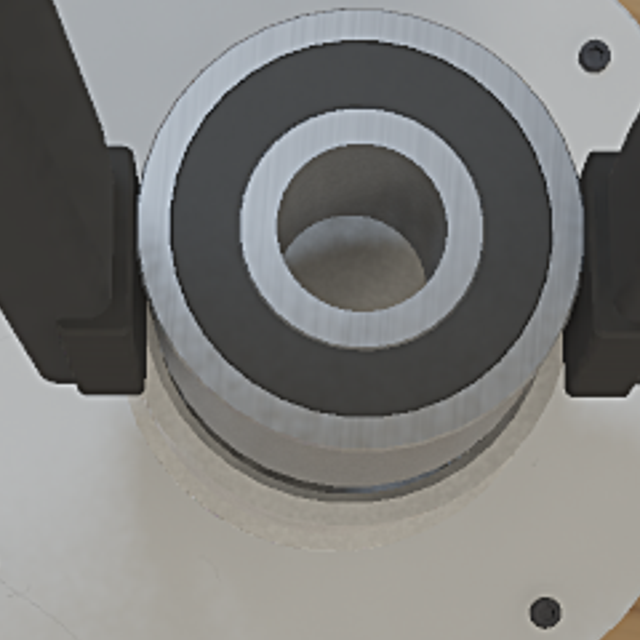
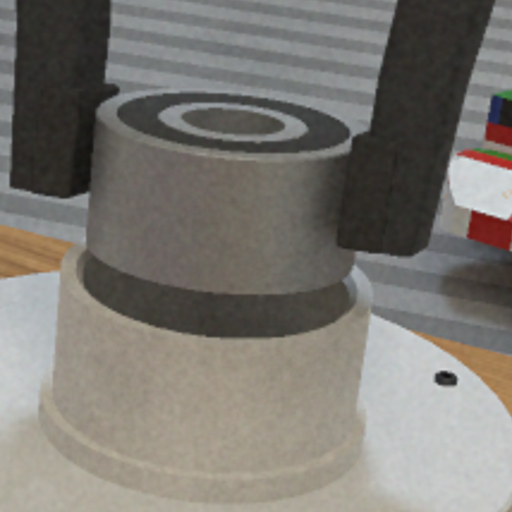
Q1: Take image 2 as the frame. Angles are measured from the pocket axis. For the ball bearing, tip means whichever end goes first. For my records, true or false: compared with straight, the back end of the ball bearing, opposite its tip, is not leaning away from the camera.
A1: False
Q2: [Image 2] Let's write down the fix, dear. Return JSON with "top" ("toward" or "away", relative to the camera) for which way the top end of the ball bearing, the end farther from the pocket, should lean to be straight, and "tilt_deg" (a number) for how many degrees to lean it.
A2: {"top": "toward", "tilt_deg": 5}
